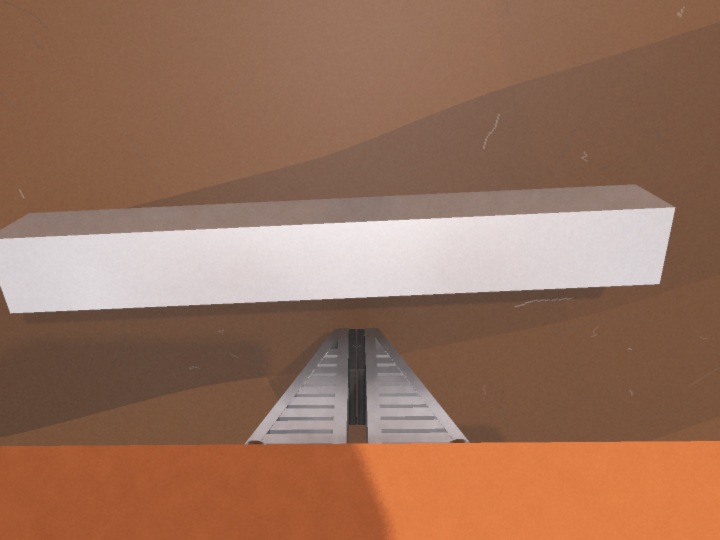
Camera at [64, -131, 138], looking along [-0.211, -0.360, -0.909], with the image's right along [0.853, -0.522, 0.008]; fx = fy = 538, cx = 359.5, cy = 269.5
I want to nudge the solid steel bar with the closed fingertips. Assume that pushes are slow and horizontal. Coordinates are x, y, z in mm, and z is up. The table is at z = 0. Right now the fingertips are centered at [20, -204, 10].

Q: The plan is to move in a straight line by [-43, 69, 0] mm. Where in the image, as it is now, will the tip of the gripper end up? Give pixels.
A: [67, 233]

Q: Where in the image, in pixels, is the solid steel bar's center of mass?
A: [331, 247]

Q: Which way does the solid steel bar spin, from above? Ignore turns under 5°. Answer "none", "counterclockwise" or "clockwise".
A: clockwise

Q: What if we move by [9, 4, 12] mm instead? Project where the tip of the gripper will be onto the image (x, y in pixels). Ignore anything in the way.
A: [378, 352]
